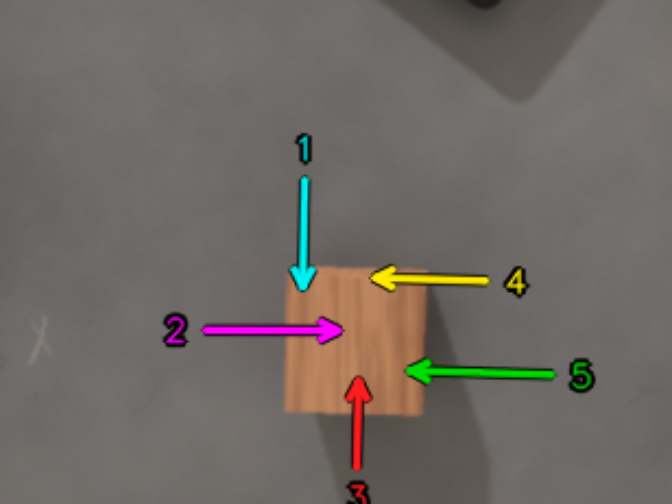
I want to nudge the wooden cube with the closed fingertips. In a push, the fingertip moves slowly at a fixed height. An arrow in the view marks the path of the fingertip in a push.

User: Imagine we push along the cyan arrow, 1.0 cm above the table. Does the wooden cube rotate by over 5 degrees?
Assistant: Yes
